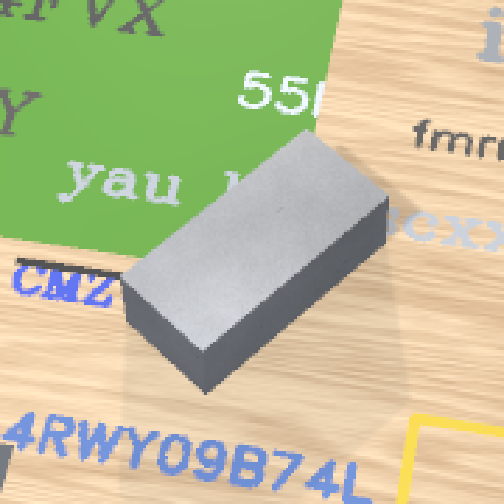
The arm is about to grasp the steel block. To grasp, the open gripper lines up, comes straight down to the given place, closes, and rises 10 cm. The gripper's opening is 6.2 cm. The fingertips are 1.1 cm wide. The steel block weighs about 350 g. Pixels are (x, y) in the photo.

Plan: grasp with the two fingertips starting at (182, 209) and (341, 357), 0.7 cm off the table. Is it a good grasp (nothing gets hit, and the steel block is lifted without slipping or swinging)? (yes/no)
yes
